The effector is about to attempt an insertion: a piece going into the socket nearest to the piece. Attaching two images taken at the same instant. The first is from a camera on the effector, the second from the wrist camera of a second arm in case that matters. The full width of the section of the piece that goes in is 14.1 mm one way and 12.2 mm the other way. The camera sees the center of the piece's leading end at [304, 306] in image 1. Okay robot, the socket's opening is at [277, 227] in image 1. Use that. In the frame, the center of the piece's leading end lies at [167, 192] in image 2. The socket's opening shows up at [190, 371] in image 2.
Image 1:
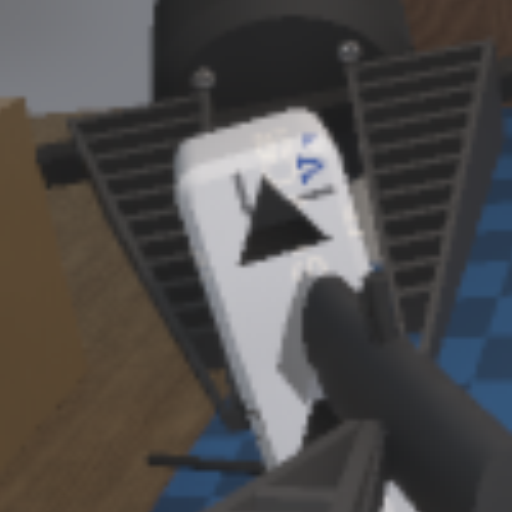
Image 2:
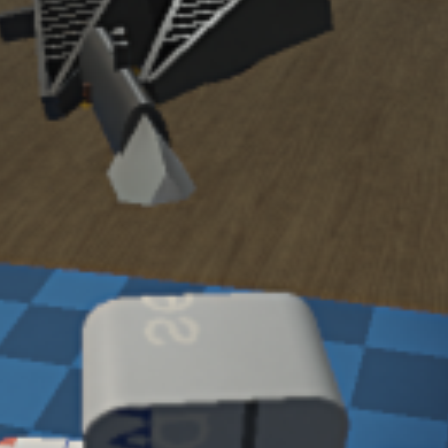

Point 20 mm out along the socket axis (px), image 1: [290, 268]
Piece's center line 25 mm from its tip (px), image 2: [136, 135]
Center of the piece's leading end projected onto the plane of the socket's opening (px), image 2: [190, 352]
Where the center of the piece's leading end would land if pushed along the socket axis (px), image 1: [272, 211]
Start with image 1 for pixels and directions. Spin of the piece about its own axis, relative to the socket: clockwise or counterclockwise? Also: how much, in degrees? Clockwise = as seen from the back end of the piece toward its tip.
Clockwise, 3 degrees
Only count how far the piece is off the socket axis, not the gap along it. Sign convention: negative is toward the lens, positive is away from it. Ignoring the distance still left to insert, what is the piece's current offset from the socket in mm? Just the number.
-3.1
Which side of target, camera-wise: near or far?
Near.
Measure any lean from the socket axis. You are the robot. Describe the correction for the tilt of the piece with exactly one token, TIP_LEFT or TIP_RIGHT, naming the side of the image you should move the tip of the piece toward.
TIP_RIGHT
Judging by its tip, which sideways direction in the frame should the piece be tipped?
Right
